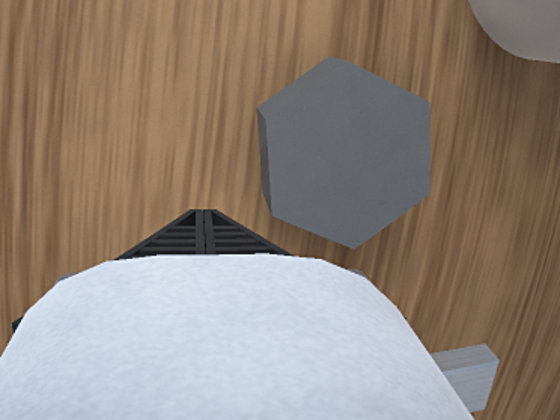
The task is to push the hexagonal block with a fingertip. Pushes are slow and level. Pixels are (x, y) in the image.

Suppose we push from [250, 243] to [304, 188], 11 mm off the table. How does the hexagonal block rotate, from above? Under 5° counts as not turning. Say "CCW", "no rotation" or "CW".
no rotation
